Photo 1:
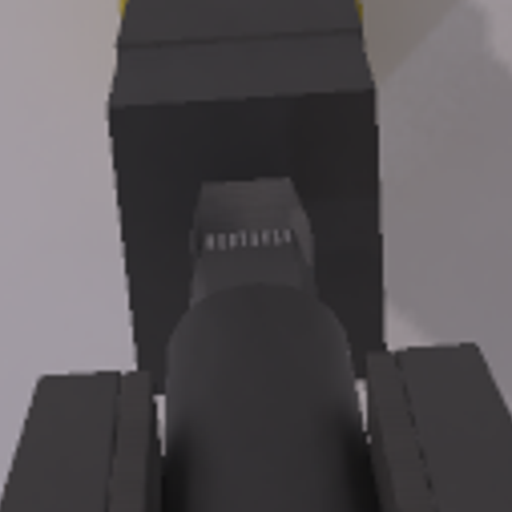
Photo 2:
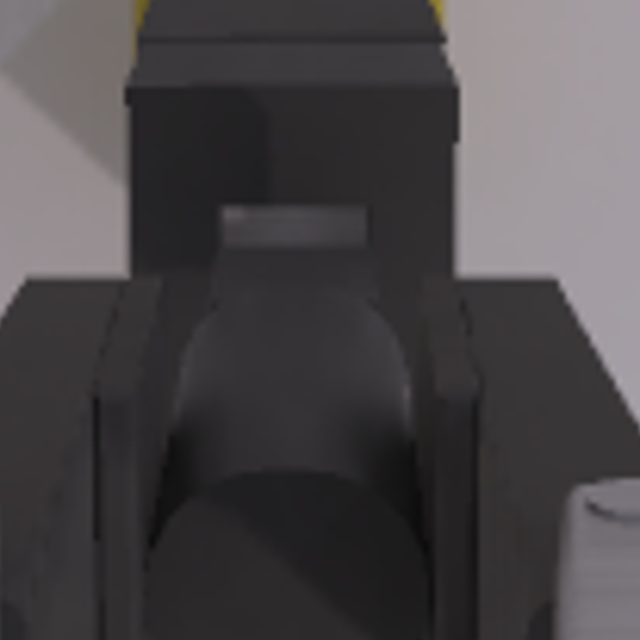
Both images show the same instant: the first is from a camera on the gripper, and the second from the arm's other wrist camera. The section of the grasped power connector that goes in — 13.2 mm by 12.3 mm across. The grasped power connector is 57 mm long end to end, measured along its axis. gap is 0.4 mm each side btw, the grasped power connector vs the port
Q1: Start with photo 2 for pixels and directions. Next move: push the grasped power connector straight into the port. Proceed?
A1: Yes. It's lined up and straight, so slide it straight in.

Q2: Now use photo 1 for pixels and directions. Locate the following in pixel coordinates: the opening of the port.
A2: (250, 242)

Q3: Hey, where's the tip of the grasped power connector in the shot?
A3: (253, 292)

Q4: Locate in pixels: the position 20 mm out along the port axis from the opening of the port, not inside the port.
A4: (253, 319)

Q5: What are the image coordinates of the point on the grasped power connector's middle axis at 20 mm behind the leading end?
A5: (260, 381)

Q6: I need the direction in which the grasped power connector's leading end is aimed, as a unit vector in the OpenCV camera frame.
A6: [-0.06, -0.45, 0.89]

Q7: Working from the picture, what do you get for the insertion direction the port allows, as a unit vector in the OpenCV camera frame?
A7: [-0.05, -0.45, 0.89]

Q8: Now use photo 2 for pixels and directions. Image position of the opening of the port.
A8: (295, 287)

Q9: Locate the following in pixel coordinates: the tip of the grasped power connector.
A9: (295, 326)

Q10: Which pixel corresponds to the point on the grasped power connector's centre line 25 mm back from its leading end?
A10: (292, 423)

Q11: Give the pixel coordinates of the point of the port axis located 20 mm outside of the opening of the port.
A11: (297, 353)

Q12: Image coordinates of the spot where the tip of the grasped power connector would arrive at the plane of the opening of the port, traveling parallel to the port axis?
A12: (294, 285)

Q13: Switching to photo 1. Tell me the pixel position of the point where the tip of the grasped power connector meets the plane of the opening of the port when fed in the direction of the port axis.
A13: (251, 244)

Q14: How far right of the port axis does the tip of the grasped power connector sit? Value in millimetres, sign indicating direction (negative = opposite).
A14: 0
